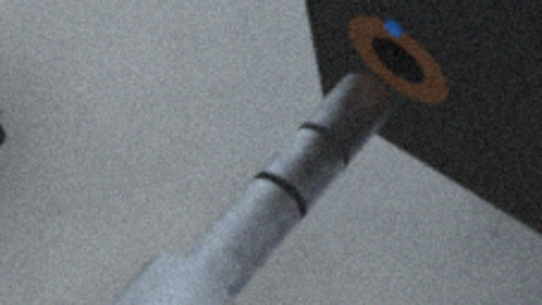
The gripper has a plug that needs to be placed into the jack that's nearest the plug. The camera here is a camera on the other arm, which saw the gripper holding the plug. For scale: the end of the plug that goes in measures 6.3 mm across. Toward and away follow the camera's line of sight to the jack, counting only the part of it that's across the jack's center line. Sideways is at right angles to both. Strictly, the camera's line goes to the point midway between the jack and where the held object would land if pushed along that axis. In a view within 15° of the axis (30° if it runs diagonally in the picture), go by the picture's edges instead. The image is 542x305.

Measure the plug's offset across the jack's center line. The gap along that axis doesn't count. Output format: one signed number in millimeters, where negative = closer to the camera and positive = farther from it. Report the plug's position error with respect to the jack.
3.7
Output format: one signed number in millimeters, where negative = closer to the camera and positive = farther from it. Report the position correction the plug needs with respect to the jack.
-3.7
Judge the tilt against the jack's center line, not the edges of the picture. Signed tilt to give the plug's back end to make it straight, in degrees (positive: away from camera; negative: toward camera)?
+12°
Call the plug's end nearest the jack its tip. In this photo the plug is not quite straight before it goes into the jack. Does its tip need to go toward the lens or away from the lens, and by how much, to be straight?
Toward the lens, 12°
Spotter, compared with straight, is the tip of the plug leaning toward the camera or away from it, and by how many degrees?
Away from the camera, 12°
